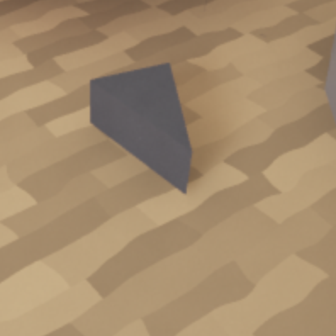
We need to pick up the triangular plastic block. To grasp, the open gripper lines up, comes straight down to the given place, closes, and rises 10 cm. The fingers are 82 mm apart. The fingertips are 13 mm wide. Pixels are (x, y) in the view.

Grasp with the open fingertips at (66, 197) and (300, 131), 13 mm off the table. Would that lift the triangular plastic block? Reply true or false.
true
